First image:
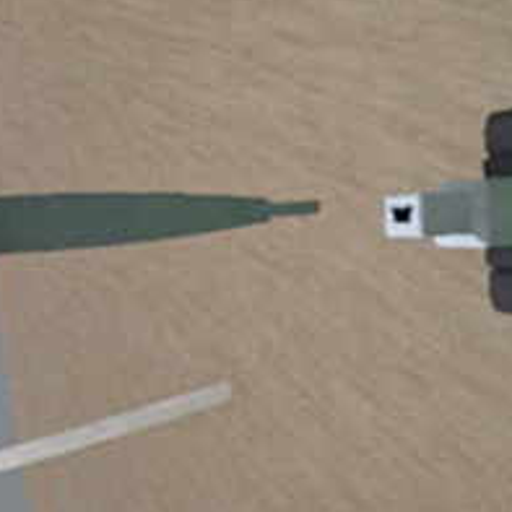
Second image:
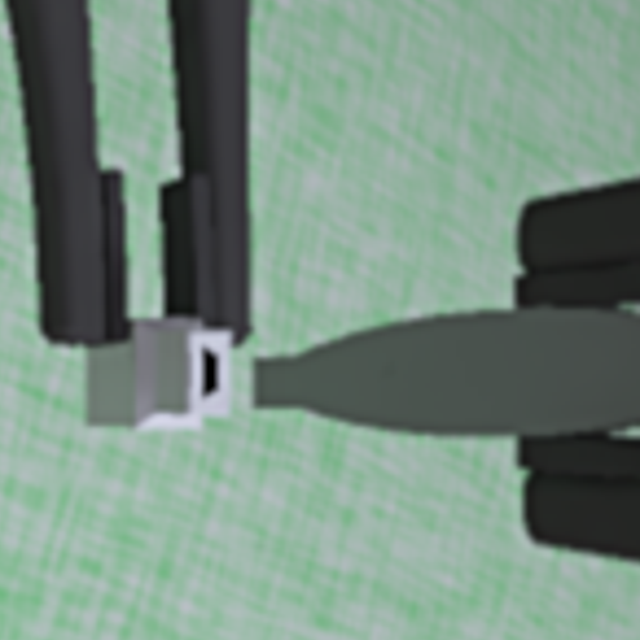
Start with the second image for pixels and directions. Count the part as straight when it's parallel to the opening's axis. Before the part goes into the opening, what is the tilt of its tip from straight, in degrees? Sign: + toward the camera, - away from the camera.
+1.6°
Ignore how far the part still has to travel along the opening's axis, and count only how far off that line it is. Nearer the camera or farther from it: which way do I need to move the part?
Farther from it.
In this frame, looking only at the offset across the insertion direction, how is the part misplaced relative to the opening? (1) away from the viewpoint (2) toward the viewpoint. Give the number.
2
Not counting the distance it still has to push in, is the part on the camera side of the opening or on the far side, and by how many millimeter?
On the camera side, 1.1 mm.
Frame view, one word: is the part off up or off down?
down
